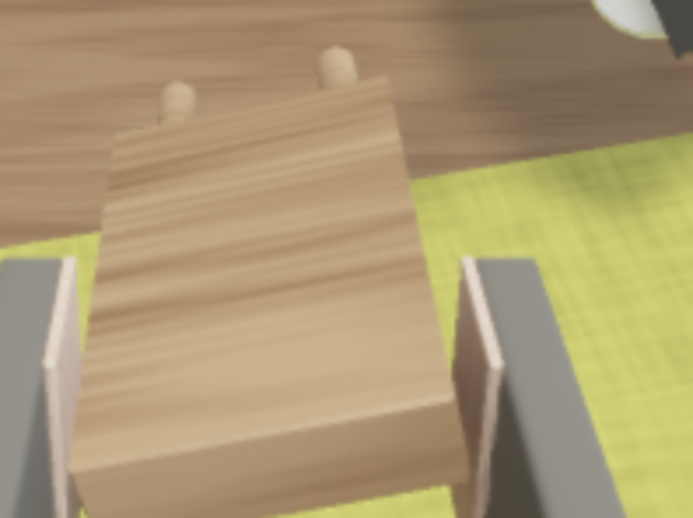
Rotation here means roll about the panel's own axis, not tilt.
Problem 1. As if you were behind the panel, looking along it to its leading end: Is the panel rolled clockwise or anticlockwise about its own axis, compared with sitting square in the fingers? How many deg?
14° anticlockwise

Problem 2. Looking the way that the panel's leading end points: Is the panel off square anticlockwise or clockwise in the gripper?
anticlockwise

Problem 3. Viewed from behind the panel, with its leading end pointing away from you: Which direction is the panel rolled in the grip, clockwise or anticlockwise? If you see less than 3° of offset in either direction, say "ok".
anticlockwise

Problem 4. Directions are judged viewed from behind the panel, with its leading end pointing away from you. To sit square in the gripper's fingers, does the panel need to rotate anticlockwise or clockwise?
clockwise
